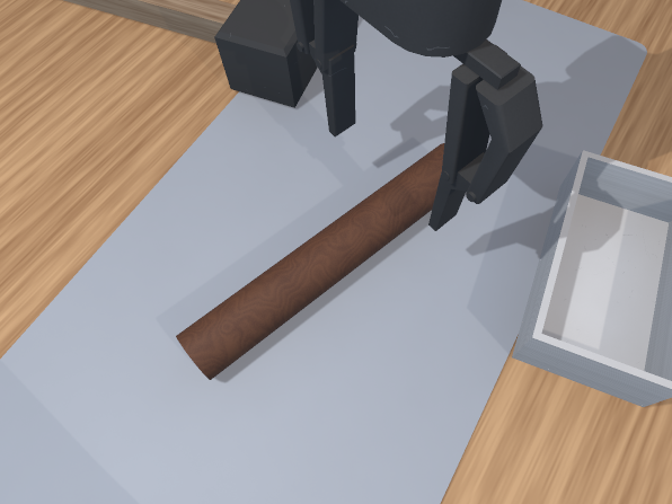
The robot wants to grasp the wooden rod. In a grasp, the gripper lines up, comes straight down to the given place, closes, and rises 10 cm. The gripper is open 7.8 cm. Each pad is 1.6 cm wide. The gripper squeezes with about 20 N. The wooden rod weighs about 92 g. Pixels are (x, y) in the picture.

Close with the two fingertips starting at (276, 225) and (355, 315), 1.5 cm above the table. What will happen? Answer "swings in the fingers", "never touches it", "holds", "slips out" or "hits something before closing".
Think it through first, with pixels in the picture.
Way in: clear.
The fingers overlap it by 1.7 cm from their tips.
Width at the pads: 3.0 cm
Once gripped, the pads press on it head-on.
Weight: about 92 g
Center of mass: (335, 252), 1.6 cm horizontally from the middle of where it's gripped
The pads can hold that.
Answer: holds
